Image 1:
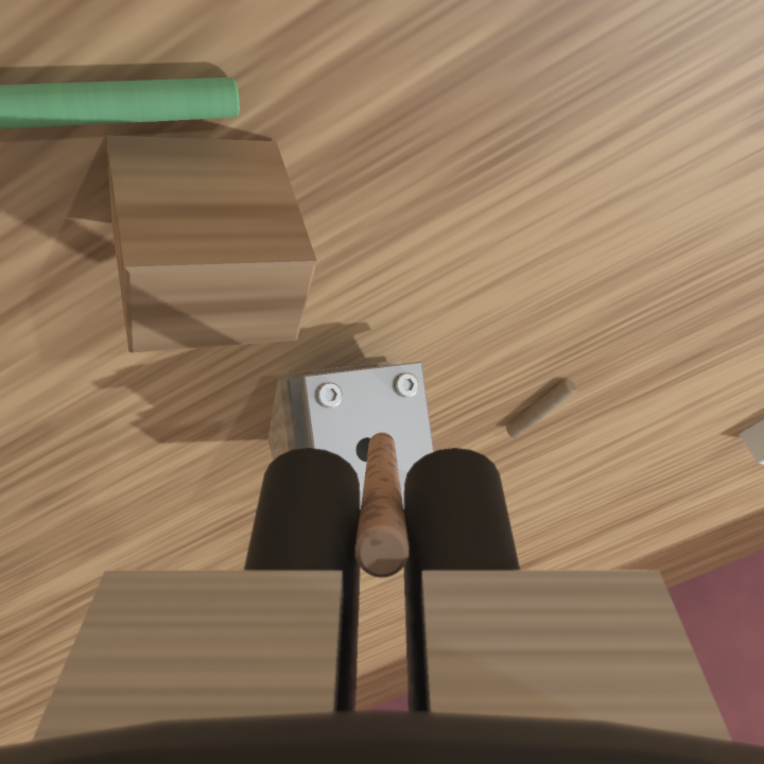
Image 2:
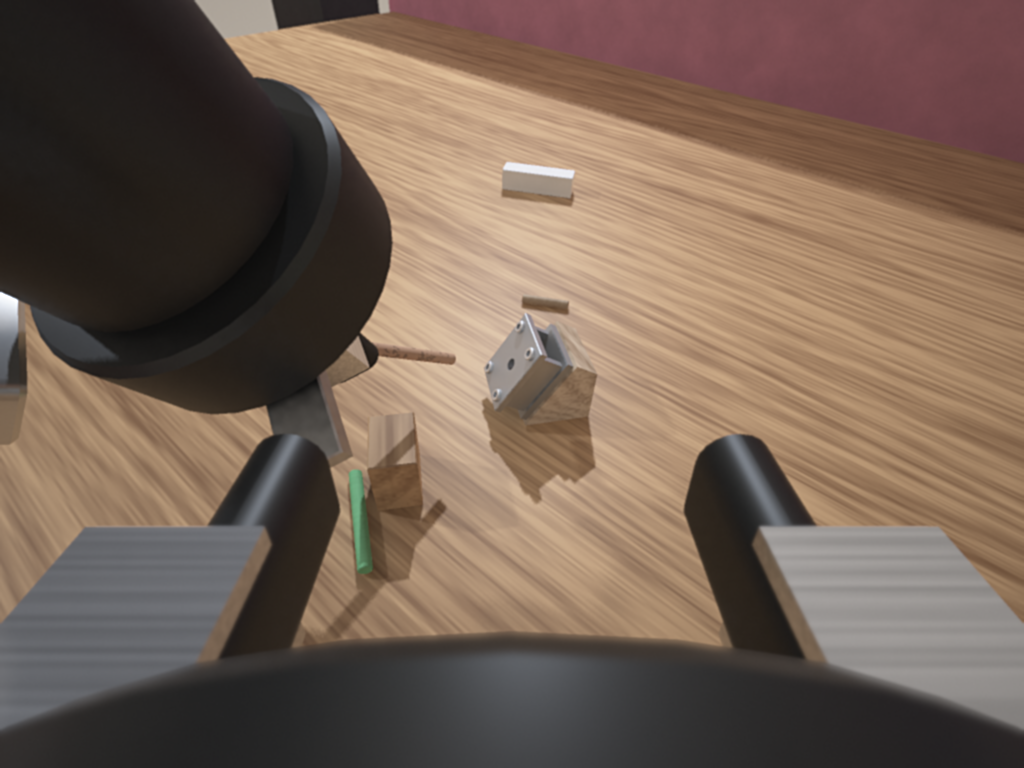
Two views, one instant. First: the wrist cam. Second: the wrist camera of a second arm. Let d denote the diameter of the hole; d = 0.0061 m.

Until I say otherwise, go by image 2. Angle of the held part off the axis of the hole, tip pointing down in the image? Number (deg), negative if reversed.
-8
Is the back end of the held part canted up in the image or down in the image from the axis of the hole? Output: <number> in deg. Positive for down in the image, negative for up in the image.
8
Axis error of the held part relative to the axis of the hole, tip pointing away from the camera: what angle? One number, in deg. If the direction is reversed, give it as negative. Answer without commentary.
19
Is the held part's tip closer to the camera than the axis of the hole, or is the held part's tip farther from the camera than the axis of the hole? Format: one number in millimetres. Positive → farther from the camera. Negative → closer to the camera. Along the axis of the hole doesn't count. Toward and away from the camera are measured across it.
-4.3
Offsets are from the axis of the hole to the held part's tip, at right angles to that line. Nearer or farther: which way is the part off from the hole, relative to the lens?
Nearer
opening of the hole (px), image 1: [367, 449]
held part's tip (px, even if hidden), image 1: [382, 445]
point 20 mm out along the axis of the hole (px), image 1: [396, 452]
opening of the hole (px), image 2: [510, 364]
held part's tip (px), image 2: [452, 359]
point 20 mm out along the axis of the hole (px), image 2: [476, 351]
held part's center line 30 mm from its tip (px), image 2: [398, 352]
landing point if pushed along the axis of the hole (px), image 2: [510, 378]
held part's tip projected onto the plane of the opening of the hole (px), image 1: [337, 441]
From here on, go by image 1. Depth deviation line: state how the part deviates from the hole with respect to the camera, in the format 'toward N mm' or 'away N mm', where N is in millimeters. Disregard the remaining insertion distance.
toward 7.8 mm
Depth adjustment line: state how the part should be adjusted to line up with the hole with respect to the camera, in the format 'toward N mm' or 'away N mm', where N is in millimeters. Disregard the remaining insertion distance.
away 7.8 mm
